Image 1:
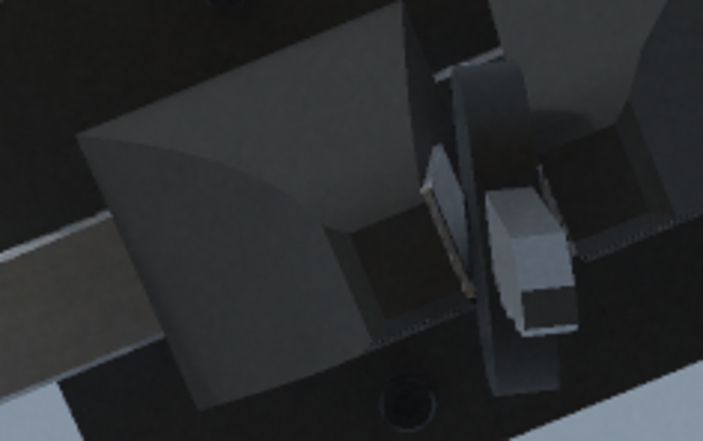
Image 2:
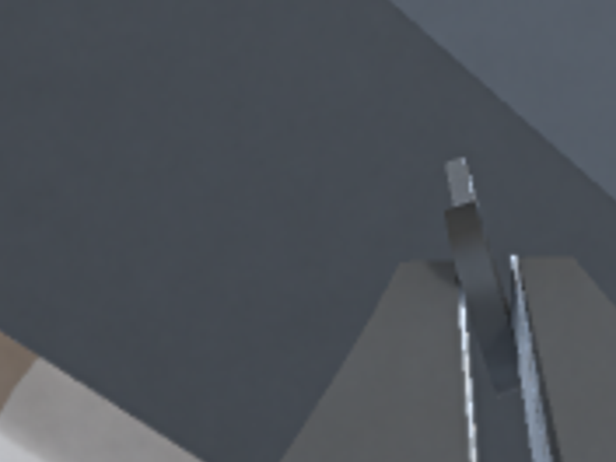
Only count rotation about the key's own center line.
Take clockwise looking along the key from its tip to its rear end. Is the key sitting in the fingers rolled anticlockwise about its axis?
no
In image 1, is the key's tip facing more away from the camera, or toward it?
toward
